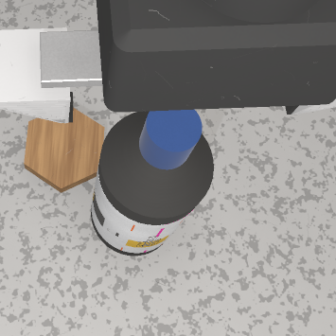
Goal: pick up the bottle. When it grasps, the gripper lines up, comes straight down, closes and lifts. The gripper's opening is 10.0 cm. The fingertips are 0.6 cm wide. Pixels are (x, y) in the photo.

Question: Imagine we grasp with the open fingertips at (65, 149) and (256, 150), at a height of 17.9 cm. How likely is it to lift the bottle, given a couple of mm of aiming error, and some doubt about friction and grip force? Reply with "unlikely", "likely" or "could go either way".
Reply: could go either way
